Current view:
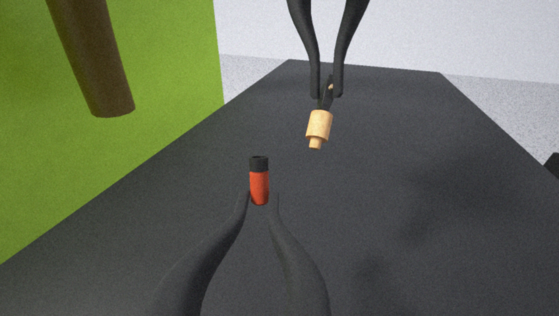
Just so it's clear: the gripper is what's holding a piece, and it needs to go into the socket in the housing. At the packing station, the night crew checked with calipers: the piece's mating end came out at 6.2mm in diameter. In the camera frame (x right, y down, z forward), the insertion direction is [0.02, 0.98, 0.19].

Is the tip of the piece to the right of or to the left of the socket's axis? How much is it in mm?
29.1 mm right
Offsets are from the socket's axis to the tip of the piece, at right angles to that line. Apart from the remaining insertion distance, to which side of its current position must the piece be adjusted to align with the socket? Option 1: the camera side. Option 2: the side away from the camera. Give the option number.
1
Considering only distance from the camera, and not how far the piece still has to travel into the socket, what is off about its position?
It is too far from the camera
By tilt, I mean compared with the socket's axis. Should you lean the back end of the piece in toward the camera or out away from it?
toward
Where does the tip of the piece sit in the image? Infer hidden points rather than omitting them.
(314, 148)
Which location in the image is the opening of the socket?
(258, 157)
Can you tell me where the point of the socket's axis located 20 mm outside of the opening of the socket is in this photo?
(256, 115)
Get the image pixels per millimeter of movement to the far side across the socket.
0.5
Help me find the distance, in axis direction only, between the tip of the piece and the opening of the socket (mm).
1.3
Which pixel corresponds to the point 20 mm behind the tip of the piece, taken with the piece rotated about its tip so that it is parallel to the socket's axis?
(314, 111)
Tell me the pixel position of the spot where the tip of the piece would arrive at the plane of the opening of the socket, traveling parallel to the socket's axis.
(314, 151)
